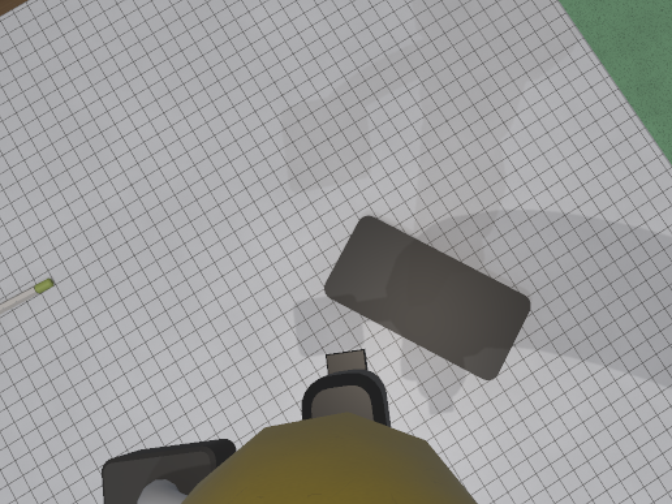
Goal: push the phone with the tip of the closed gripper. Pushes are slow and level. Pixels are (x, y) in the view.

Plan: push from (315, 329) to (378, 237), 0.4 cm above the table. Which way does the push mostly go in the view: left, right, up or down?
up

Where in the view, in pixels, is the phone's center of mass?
(427, 296)

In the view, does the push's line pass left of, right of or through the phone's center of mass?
Left of it

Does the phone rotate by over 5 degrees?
Yes
